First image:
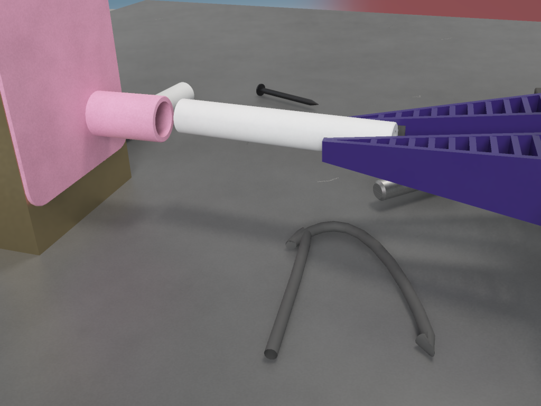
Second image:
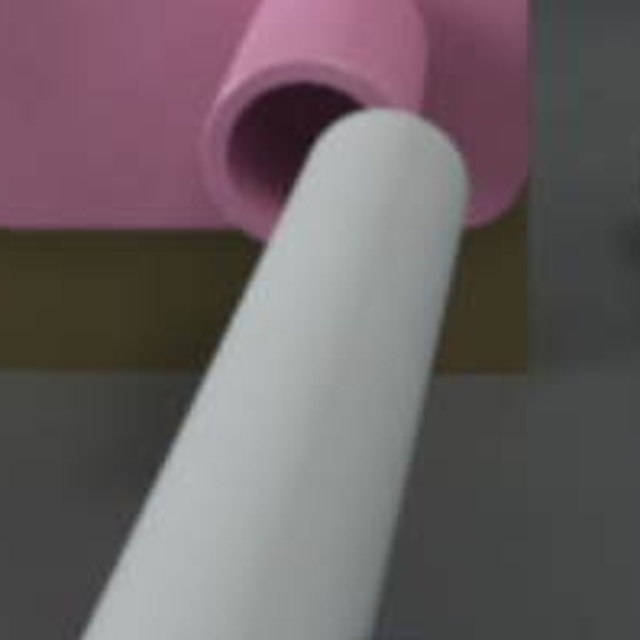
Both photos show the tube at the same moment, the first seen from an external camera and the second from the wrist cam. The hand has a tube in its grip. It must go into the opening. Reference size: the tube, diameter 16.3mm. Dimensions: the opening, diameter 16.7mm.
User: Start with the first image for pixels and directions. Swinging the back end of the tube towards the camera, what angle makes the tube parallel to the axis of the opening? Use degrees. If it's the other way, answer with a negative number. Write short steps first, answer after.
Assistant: Tip at (182, 115)
50 mm back along its center line: (279, 127)
If it were straight, that would be at (282, 124)
The difference has a component of 2.1 px nearer to the camera
At about 0.63 px/mm, that's 2.1 / 0.63 = 3.3 mm
Its back end leans asin(3.3 / 50) = 4° that way, so its tip points further from the camera
So: -4
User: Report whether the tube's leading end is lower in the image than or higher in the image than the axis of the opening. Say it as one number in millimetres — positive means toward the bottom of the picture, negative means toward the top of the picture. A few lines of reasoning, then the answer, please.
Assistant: Tip at (182, 115), opening at (163, 119)
Gap along the axis ≈ 5.4 mm
Pushed straight in, it lands at (172, 114)
Its miss has a component of 5.2 px toward the top of the picture
Scale that way ≈ 2.13 px/mm
Offset = 5.2 / 2.13 = 2.4 mm
So: -2.4
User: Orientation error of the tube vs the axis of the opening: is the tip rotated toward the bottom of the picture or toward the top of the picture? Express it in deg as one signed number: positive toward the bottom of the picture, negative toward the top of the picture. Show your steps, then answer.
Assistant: Tip at (182, 115)
50 mm back along its center line: (279, 127)
If it were straight, that would be at (282, 124)
The difference has a component of 3.3 px toward the bottom of the picture
At about 2.24 px/mm, that's 3.3 / 2.24 = 1.5 mm
Its back end leans asin(1.5 / 50) = 2° that way, so its tip points toward the top of the picture
So: -2
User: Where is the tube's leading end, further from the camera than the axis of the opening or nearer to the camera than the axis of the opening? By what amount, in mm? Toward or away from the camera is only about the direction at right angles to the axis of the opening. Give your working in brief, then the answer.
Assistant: The first image: tip at (182, 115), opening at (163, 119)
The second image: tip at (386, 186), opening at (306, 157)
Let g be the gap along the axis, d the offset away from the first image's camera, and s the offset downward in the first image
s ≈ -2.5 mm
In the first image it looks 8.6 mm out along the axis: 0.89 g + 0.46 d = 8.6
In the second image it looks 8.4 mm across the axis (right is positive): 1.0 d - 0.09 s = 8.4
Solving: g = 5.4 mm, d = 8.2 mm
So: 8.2 mm further
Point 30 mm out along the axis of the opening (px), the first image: (223, 124)
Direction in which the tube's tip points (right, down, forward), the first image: [-0.92, -0.16, 0.35]
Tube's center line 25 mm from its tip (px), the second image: (346, 304)
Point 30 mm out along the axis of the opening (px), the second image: (267, 292)
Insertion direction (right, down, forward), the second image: [0.04, -0.28, 0.96]
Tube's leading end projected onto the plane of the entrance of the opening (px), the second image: (390, 165)
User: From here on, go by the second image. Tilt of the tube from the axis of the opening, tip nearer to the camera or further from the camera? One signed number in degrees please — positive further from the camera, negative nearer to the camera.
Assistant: -1
